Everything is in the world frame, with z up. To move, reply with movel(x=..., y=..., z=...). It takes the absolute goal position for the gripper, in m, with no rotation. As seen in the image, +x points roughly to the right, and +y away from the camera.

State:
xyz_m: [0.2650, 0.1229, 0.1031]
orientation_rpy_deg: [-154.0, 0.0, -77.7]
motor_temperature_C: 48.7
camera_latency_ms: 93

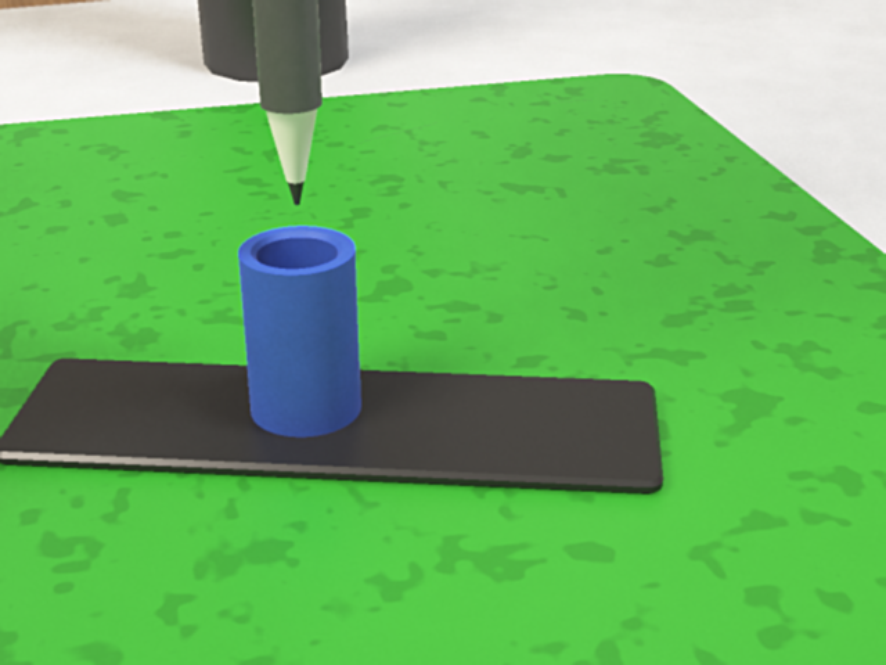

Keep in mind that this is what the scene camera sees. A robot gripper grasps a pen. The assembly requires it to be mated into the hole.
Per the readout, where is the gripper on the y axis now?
0.1229
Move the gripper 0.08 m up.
movel(x=0.2650, y=0.1229, z=0.1831)
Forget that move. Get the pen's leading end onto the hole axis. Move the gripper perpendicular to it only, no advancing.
movel(x=0.2645, y=0.1239, z=0.1031)
